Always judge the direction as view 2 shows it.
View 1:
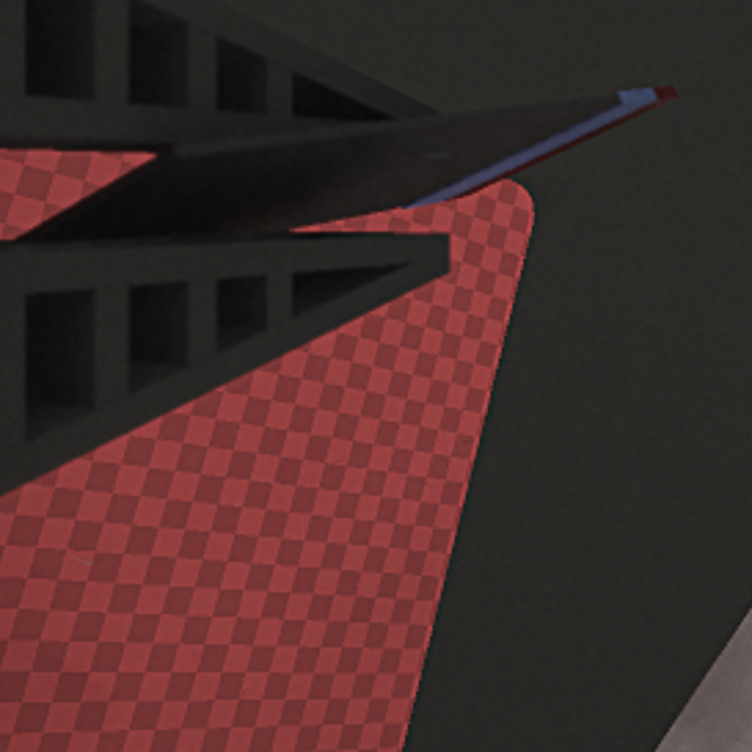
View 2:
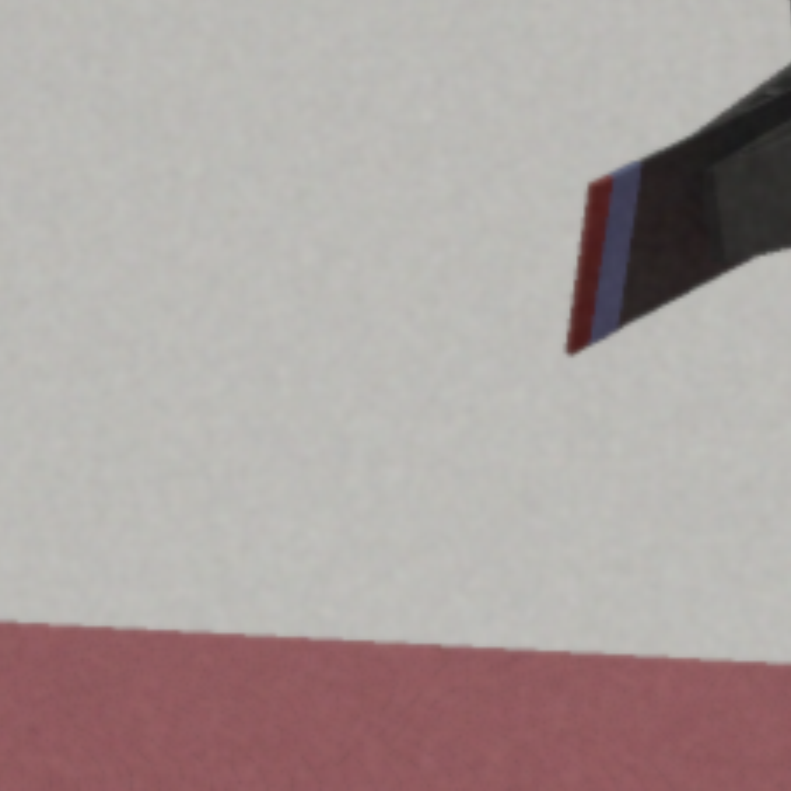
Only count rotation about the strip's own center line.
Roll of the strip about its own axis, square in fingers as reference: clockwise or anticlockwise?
clockwise
